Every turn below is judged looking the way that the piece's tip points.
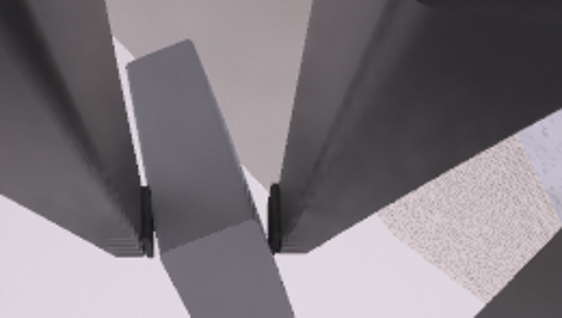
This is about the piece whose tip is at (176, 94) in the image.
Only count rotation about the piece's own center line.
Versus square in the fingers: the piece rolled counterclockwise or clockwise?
Counterclockwise
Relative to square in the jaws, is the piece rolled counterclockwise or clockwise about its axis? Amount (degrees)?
Counterclockwise, 19°
